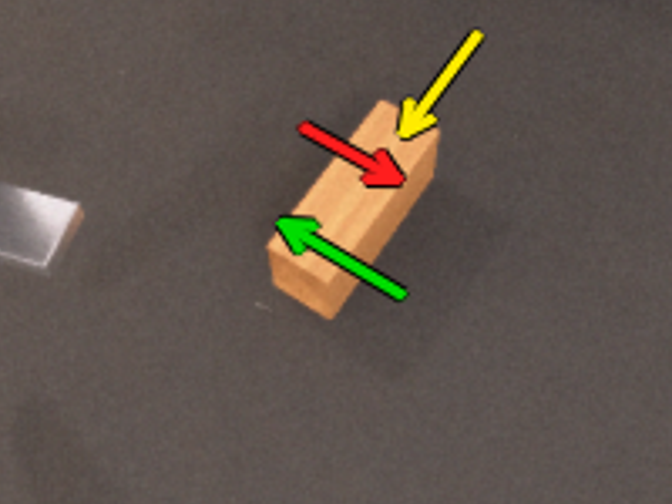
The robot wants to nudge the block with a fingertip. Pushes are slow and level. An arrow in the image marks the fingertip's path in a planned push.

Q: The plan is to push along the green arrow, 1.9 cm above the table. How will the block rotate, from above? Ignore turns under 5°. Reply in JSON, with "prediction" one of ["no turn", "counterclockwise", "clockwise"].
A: {"prediction": "clockwise"}
